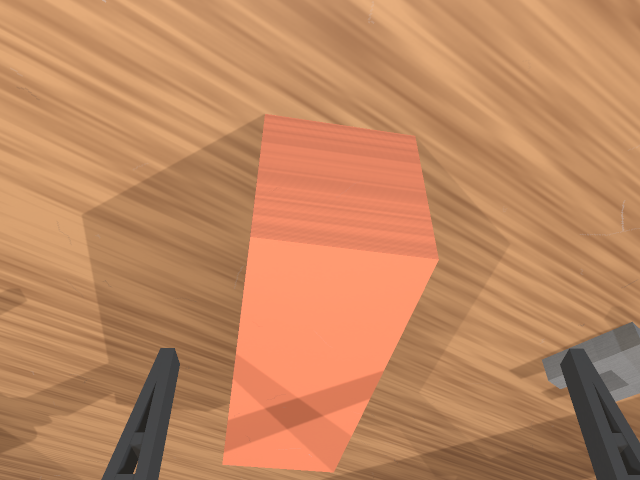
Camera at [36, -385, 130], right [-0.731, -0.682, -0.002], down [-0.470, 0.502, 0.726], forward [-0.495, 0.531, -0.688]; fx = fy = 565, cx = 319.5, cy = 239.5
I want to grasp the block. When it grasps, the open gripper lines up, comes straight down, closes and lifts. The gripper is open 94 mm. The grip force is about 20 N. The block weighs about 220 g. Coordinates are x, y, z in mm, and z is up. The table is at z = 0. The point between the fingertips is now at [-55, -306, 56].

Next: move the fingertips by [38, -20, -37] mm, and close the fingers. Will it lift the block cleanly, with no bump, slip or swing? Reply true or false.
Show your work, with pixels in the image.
Open fingertips: [114, 127] and [511, 128]
Their height above the table: 19 mm
Way in: clear.
Between the pads: nothing. They close 5 mm to the side of it.
Answer: false
